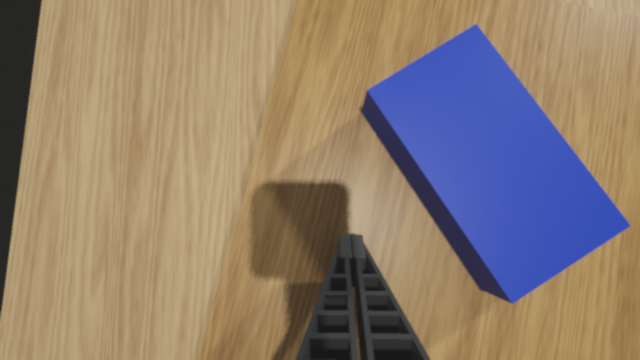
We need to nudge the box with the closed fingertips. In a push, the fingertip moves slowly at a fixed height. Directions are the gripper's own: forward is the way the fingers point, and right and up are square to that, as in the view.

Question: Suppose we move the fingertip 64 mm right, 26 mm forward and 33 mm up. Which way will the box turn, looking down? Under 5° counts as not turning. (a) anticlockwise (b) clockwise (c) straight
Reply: c

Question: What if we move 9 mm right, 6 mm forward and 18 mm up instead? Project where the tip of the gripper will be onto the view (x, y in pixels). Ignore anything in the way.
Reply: [368, 213]

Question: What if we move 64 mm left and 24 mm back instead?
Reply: [211, 284]

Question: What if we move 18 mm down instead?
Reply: [349, 274]
